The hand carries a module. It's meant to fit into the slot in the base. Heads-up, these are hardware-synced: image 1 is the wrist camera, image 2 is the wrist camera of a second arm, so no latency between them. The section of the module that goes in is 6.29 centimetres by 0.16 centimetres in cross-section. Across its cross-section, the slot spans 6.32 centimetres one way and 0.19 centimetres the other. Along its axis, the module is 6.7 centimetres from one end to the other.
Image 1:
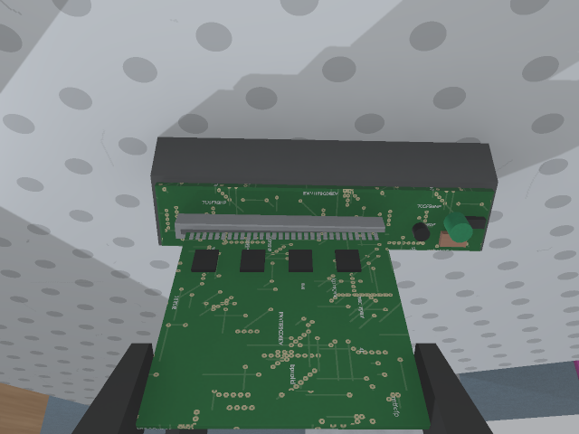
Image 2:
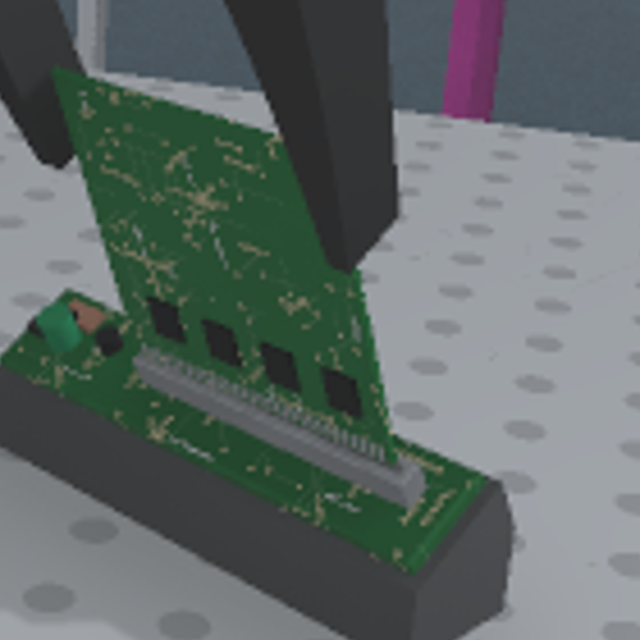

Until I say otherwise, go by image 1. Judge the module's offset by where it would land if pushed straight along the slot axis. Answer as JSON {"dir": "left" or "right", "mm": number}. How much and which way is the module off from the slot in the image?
{"dir": "right", "mm": 1.7}
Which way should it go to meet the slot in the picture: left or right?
Left
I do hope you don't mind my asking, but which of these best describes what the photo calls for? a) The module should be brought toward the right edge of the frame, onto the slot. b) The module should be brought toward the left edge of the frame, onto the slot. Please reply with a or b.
b
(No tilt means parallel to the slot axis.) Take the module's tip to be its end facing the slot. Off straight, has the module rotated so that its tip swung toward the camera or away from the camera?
Toward the camera
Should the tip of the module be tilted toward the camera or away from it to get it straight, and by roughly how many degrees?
Away from the camera, 7°
